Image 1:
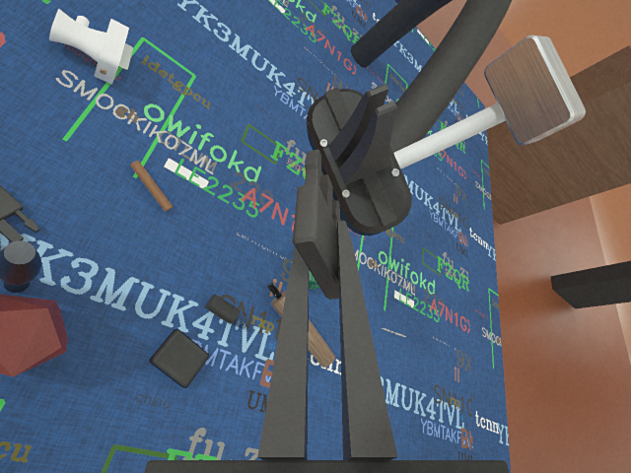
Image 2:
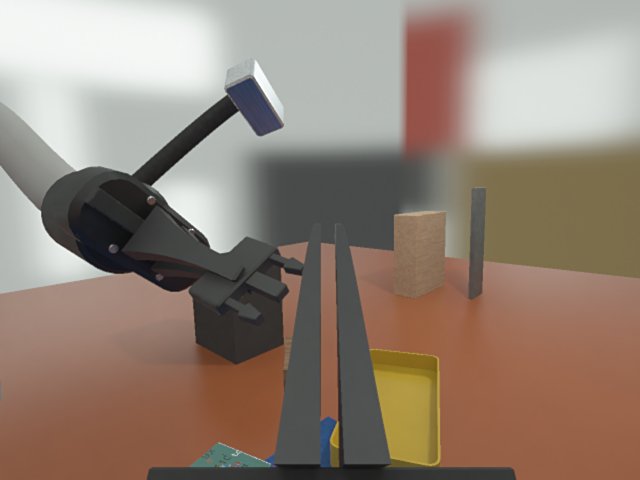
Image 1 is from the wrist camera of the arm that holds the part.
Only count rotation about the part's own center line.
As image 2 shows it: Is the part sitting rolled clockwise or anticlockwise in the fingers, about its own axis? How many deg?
Clockwise, 17 degrees

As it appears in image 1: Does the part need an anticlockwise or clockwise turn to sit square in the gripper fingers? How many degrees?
Clockwise, 17 degrees

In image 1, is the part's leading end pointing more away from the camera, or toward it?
Away
